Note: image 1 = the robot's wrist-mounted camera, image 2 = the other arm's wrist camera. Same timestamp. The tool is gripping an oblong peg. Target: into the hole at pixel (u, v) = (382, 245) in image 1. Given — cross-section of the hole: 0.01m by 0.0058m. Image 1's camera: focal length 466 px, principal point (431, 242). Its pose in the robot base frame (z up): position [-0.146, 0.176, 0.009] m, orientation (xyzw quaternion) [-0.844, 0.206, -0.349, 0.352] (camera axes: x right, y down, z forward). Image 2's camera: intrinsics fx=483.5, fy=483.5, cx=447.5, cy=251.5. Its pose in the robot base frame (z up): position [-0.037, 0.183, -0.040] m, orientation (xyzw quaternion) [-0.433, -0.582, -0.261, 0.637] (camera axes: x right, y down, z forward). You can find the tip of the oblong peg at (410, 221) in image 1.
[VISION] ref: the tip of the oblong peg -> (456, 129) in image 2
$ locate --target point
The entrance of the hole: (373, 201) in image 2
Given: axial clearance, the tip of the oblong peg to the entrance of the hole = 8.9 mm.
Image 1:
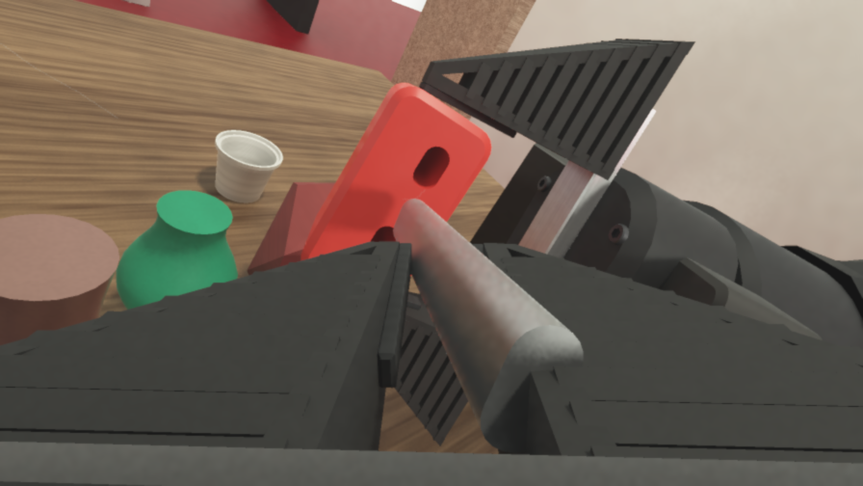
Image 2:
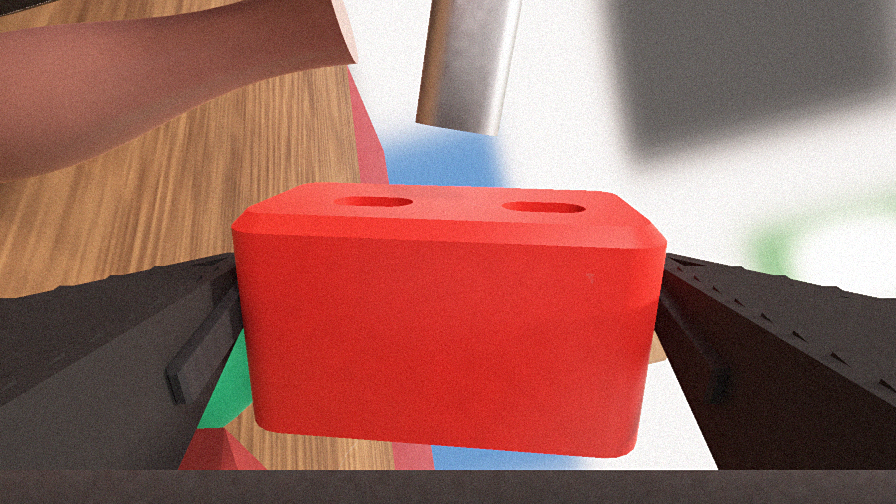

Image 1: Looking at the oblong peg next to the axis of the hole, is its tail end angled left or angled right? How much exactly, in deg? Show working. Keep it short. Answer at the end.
Tip at (410, 221)
50 mm back along its center line: (471, 306)
If it were straight, that would be at (444, 366)
The difference has a component of 33.1 px right
At about 9.6 px/mm, that's 33.1 / 9.6 = 3.4 mm
Its tail end leans asin(3.4 / 50) = 4° that way, so its tip points left
=> right, 4 degrees

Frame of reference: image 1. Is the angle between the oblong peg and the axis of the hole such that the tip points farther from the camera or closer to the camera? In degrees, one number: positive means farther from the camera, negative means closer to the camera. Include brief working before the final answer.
Tip at (410, 221)
50 mm back along its center line: (471, 306)
If it were straight, that would be at (444, 366)
The difference has a component of 52.7 px closer to the camera
At about 8.31 px/mm, that's 52.7 / 8.31 = 6.3 mm
Its tail end leans asin(6.3 / 50) = 7° that way, so its tip points farther from the camera
=> 7

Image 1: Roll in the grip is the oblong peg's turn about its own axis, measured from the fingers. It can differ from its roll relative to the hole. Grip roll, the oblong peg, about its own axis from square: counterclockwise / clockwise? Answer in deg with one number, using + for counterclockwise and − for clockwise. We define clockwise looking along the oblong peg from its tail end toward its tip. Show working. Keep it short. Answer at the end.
Across its tip, its midline runs from (401, 242) to (419, 199)
Square in the fingers, that would run from (410, 244) to (410, 198)
So it's rolled about 22° clockwise
=> -22

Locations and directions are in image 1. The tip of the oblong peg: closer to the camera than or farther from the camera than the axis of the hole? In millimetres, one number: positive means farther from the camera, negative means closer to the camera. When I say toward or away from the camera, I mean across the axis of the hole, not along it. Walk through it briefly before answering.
Image 1: tip at (410, 221), hole at (382, 245)
Image 2: tip at (456, 129), hole at (373, 201)
Let g be the gap along the axis, d the offset away from image 1's camera, and s the offset to the right in image 1
s ≈ 6.6 mm
In image 1 it looks -4.7 mm out along the axis: 0.35 g + 0.93 d - 0.08 s = -4.7
In image 2 it looks 8.2 mm out along the axis: 0.98 g - 0.08 d - 0.18 s = 8.2
Solving: g = 8.9 mm, d = -7.9 mm
=> -7.9

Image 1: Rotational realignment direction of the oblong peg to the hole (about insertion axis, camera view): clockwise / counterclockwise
clockwise

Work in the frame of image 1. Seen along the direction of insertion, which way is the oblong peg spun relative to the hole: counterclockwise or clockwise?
It's spun counterclockwise.
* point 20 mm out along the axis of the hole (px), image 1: (383, 283)
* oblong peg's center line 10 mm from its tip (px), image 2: (471, 36)
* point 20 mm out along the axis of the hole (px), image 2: (367, 24)
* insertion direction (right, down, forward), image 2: [-0.01, 0.95, 0.30]
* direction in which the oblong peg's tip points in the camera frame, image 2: [-0.16, 0.95, 0.28]
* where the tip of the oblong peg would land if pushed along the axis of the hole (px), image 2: (455, 204)
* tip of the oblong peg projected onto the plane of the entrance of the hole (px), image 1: (407, 209)

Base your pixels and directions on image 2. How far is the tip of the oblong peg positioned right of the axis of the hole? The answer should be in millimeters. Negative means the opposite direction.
10.0
